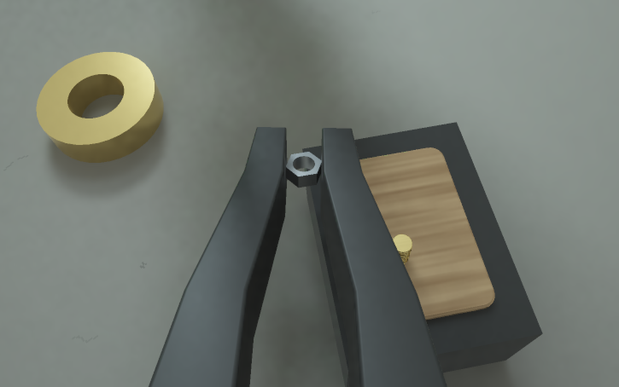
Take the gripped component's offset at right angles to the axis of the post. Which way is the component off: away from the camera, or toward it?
away
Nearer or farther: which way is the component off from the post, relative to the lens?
Farther
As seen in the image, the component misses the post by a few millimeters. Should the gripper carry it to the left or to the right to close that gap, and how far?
To the right, 30.1 mm
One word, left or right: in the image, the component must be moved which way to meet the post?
right
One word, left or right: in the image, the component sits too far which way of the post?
left
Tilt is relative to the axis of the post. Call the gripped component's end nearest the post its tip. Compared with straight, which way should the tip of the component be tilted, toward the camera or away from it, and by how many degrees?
Away from the camera, 15°
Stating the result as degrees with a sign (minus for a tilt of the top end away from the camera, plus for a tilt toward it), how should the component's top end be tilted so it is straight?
+15°
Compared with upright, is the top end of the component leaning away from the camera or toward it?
away
